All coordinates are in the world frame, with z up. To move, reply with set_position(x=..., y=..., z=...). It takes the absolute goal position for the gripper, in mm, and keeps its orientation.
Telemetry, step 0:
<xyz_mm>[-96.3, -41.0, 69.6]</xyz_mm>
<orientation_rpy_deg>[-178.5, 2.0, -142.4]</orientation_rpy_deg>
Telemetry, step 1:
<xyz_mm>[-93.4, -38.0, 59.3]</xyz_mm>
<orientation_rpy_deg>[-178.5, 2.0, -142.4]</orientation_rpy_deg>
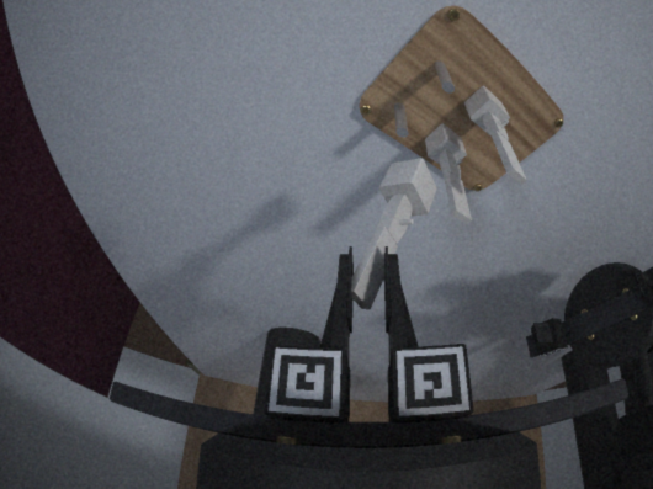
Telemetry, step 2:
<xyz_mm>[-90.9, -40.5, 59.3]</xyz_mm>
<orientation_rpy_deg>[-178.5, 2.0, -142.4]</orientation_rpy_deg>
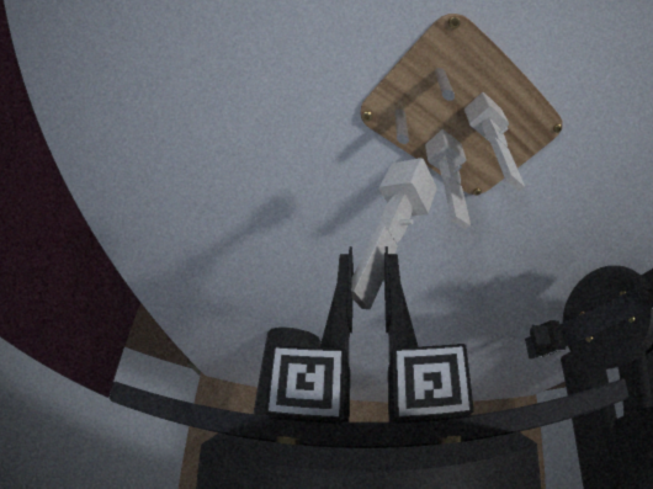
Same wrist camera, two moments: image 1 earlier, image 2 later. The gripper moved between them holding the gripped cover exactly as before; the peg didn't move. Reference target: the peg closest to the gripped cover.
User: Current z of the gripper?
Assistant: 59.3 mm

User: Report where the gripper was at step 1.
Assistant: [-93.4, -38.0, 59.3]
